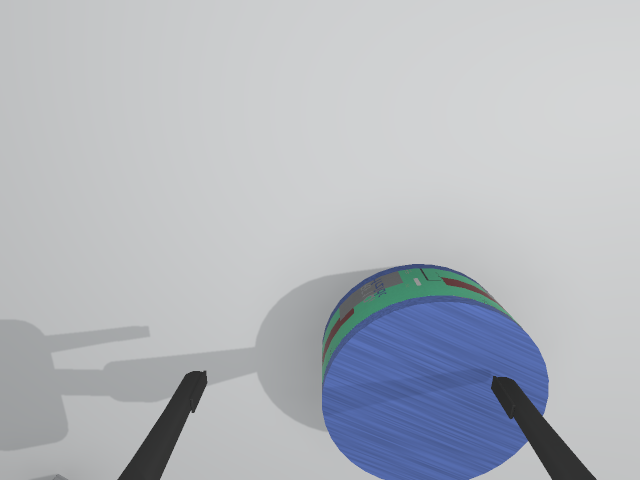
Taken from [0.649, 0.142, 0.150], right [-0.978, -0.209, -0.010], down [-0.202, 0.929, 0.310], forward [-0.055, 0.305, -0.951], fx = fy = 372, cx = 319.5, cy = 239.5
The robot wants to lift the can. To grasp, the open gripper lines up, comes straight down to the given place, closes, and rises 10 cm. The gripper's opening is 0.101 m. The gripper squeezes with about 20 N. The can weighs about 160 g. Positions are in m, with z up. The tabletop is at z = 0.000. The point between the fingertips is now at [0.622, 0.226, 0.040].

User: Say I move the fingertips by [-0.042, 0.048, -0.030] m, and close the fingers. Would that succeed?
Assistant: No.

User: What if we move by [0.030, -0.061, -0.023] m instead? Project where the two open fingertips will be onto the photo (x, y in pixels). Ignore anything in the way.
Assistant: [161, 181] and [442, 186]

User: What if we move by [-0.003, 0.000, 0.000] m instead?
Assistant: [215, 378] and [500, 383]

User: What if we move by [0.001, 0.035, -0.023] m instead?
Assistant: [209, 406] and [438, 410]

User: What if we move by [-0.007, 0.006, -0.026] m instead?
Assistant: [239, 350] and [476, 355]
